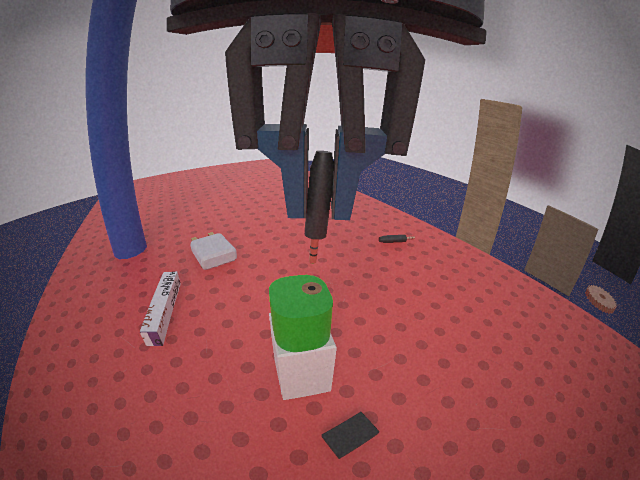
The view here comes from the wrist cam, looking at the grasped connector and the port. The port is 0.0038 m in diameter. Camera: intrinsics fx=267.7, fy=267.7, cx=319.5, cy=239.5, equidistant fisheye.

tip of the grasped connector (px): x=312, y=262
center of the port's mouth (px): x=311, y=288
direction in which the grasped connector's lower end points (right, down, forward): [-0.10, 0.89, 0.45]
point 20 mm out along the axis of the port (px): x=312, y=252
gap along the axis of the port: 14.6 mm
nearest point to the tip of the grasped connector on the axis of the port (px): x=312, y=262
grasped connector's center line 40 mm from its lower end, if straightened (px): x=314, y=174
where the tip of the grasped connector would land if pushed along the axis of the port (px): x=311, y=288
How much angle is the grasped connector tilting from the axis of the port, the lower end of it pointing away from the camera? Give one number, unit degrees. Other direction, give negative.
-0.5
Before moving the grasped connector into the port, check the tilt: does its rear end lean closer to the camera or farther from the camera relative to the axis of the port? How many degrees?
farther, 0.5°
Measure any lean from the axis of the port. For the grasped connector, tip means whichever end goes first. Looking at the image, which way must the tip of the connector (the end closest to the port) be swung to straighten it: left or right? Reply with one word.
right
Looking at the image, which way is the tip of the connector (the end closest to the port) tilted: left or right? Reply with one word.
left
